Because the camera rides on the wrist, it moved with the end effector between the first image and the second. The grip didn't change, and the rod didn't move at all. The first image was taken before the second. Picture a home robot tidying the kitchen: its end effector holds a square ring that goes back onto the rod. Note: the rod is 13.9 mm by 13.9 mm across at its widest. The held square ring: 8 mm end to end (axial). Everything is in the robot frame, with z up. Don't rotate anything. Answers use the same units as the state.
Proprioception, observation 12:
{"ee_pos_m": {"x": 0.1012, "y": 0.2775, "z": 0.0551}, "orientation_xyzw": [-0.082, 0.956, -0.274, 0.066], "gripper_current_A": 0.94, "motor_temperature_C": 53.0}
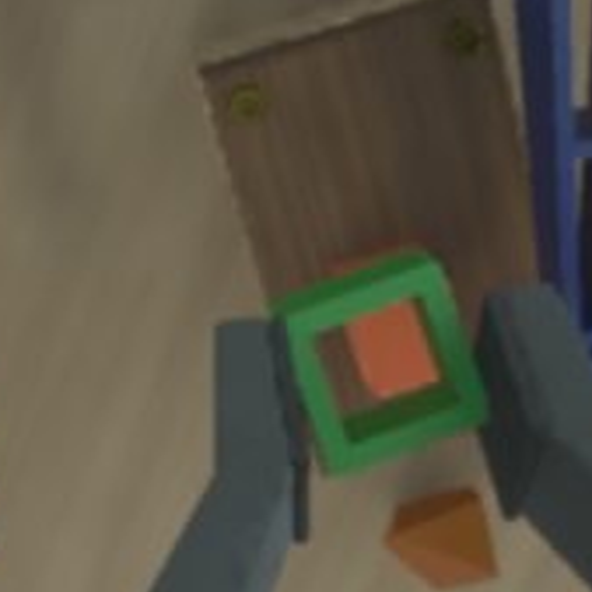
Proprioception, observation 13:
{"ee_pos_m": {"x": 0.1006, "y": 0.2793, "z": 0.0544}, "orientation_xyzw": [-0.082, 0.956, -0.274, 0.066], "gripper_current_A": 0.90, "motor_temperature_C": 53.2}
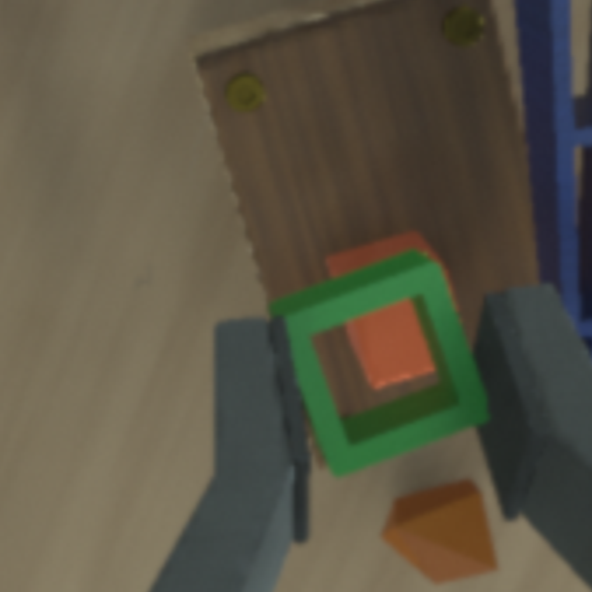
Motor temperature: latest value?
53.2 C
